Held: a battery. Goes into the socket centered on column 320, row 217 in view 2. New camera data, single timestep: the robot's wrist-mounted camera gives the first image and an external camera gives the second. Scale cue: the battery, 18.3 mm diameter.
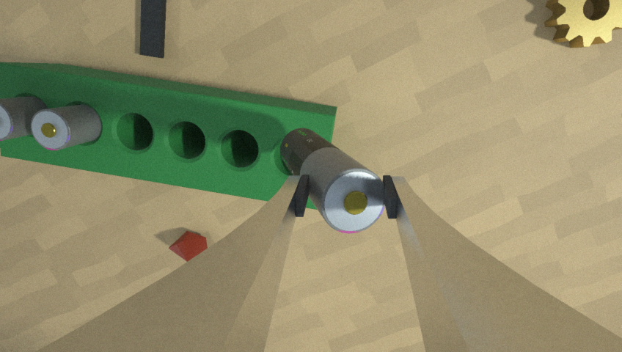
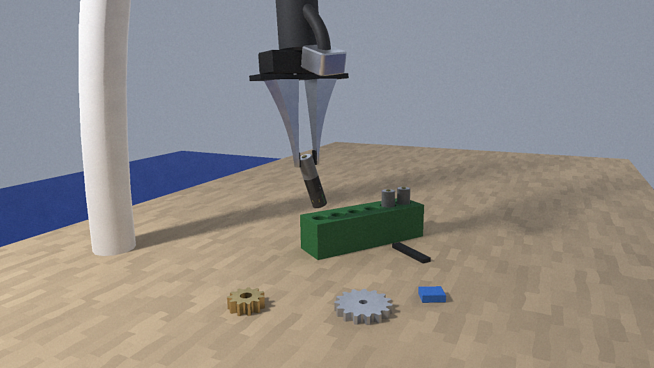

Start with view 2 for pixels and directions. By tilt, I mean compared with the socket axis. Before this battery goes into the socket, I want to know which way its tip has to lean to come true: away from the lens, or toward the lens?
Toward the lens
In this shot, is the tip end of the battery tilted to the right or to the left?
It's tilted to the right.
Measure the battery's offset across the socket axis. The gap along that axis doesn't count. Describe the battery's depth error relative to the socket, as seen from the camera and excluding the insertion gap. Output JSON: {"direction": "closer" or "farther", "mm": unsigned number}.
{"direction": "closer", "mm": 10.7}
